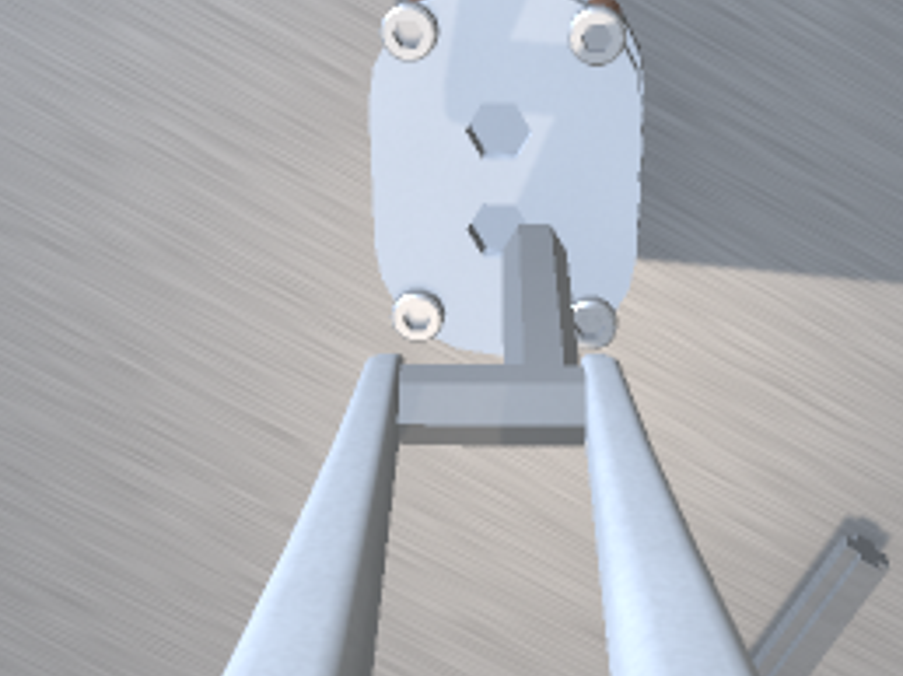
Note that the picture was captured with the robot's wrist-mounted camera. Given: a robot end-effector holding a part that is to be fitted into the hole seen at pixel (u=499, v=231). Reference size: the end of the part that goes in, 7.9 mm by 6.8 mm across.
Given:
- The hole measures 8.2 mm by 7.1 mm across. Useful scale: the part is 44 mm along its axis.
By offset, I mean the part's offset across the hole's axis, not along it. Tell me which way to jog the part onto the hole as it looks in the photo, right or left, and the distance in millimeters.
Left, 4.8 millimeters
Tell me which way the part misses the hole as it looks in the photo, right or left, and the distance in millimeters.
Right, 4.8 millimeters
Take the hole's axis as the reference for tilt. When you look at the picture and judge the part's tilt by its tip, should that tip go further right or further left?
The tip should go further right.
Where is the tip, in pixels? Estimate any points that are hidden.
(534, 249)
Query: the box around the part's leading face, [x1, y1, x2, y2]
[508, 227, 560, 271]
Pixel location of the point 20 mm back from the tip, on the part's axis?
(538, 318)
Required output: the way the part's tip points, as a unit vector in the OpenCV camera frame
[0.01, -0.41, 0.91]
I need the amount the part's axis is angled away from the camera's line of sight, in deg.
22
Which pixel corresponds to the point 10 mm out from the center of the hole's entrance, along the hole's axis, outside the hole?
(489, 261)
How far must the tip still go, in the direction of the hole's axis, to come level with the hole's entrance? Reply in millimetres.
4.0 mm
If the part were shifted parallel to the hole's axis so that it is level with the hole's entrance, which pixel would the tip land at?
(537, 237)
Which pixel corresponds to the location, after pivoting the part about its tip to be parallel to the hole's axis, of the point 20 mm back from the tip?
(517, 317)
